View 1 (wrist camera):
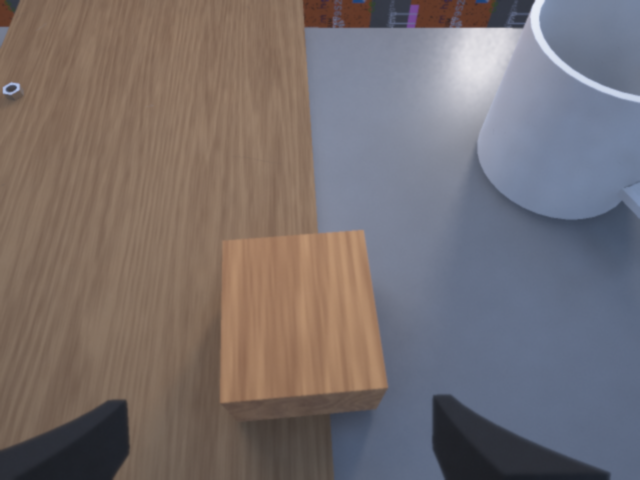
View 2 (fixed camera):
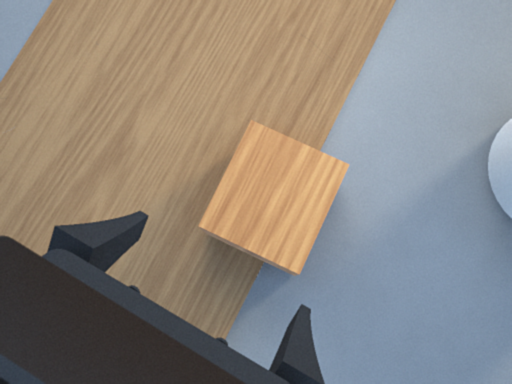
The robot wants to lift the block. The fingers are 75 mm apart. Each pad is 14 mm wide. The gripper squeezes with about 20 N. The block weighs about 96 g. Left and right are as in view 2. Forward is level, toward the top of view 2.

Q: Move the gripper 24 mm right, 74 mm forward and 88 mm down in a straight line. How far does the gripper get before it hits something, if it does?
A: About 60 mm
